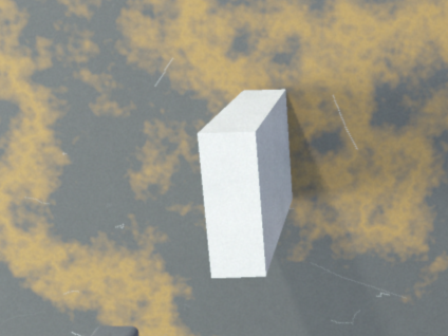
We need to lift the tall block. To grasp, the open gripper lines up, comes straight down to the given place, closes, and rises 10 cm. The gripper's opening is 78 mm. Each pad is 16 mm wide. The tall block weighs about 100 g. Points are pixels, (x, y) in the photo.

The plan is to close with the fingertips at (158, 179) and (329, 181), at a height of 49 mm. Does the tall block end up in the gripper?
Yes
